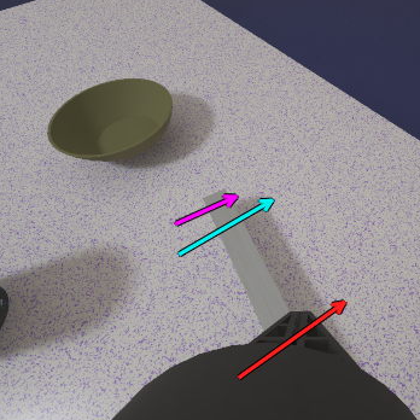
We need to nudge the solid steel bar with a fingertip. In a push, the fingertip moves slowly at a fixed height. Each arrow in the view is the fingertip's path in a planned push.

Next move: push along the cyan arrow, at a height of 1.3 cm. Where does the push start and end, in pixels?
From (180, 253) to (271, 200)

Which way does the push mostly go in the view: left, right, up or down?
right

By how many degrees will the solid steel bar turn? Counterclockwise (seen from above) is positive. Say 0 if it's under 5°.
-32
